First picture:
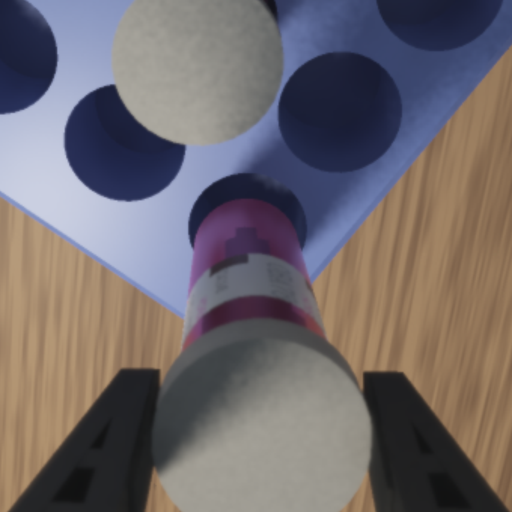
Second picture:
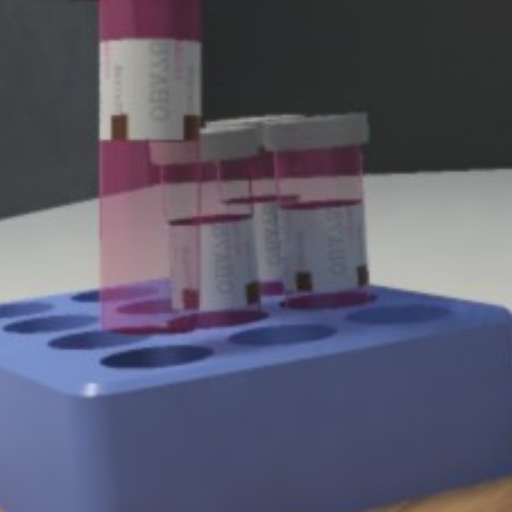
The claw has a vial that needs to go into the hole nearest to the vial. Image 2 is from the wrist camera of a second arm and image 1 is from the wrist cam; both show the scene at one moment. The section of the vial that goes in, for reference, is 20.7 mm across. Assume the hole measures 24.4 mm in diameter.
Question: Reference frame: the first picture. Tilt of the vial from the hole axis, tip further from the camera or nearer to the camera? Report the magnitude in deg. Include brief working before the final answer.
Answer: Tip at (246,248)
50 mm back along its center line: (254,342)
If it were straight, that would be at (239,376)
The difference has a component of 33.1 px nearer to the camera
At about 6.13 px/mm, that's 33.1 / 6.13 = 5.4 mm
Its rear end leans asin(5.4 / 50) = 6° that way, so its tip points further from the camera
=> Further, 6 degrees
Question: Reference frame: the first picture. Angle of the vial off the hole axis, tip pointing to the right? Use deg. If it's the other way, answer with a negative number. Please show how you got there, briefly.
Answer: Tip at (246,248)
50 mm back along its center line: (254,342)
If it were straight, that would be at (239,376)
The difference has a component of 12.6 px to the right
At about 6.86 px/mm, that's 12.6 / 6.86 = 1.8 mm
Its rear end leans asin(1.8 / 50) = 2° that way, so its tip points to the left
=> -2
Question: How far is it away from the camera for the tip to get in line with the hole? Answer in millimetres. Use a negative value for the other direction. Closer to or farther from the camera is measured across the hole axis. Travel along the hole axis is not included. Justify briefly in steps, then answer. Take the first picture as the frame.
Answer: The first picture: tip at (246,248), hole at (247,229)
The second picture: tip at (150,330), hole at (157,356)
Let g be the gap along the axis, d the offset away from the first picture's camera, and s the offset to the right in the first picture
s ≈ 0.0 mm
In the first picture it looks 3.7 mm out along the axis: 0.35 g + 0.94 d = 3.7
In the second picture it looks 5.6 mm out along the axis: 0.98 g - 0.16 d - 0.1 s = 5.6
Solving: g = 6.0 mm, d = 1.7 mm
=> -1.7
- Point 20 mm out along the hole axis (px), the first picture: (245,268)
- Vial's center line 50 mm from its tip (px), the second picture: (150,89)
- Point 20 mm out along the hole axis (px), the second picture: (148,263)
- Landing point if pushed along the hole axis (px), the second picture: (152,358)
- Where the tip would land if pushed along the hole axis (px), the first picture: (246,237)
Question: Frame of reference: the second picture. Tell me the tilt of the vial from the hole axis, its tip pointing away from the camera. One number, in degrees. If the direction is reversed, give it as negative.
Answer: -4
